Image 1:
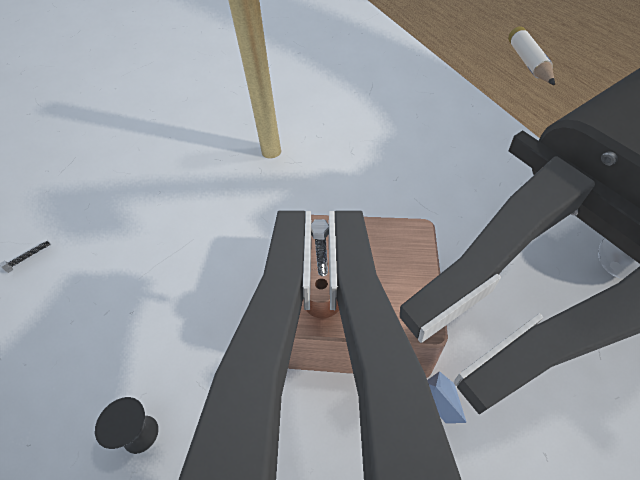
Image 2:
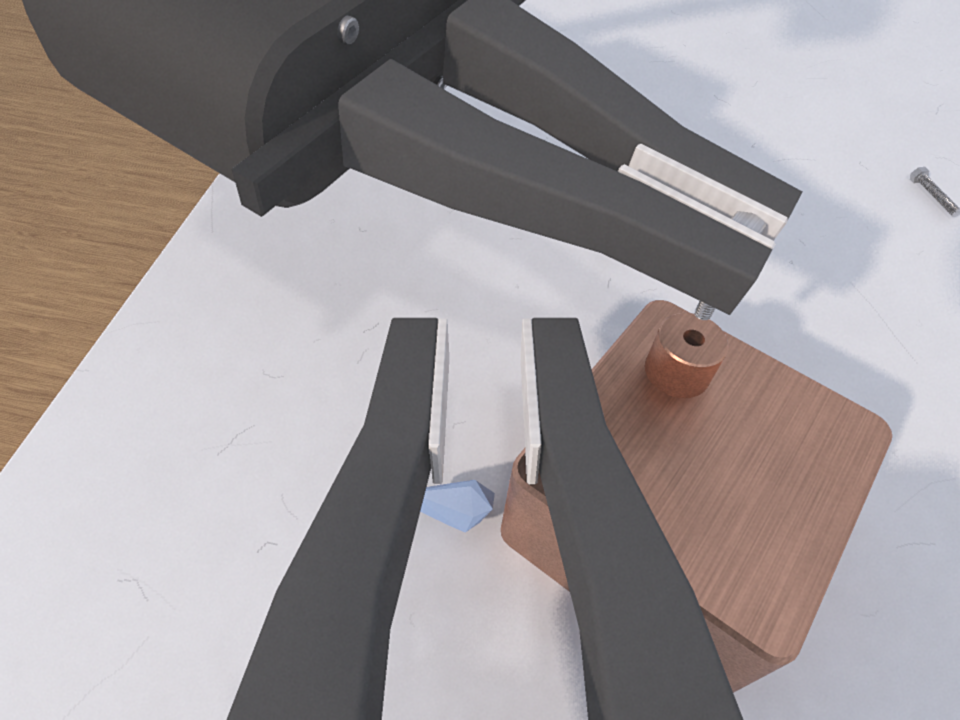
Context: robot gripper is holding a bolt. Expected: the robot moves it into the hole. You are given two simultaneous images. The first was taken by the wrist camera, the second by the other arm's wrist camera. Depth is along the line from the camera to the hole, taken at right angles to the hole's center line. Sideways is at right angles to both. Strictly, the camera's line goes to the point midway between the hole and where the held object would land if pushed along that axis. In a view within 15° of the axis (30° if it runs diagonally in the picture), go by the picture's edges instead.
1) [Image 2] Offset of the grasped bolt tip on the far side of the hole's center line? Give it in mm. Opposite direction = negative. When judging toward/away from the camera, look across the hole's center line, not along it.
-1

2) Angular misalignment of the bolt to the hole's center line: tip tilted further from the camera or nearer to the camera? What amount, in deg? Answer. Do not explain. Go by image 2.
0°

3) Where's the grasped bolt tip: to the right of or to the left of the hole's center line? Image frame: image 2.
Left
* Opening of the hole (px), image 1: [321, 283]
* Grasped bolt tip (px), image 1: [322, 272]
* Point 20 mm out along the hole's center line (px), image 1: [318, 254]
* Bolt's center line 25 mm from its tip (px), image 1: [319, 230]
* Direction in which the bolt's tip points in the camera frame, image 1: [0.05, 0.63, 0.78]
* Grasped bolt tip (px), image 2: [702, 314]
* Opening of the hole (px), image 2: [694, 337]
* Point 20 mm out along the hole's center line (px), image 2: [723, 279]
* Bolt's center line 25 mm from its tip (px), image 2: [744, 230]
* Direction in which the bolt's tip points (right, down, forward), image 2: [-0.06, 0.60, 0.80]
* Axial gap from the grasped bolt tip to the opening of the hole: 9 mm
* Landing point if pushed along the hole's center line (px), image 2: [690, 339]
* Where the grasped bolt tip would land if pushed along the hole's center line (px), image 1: [323, 285]
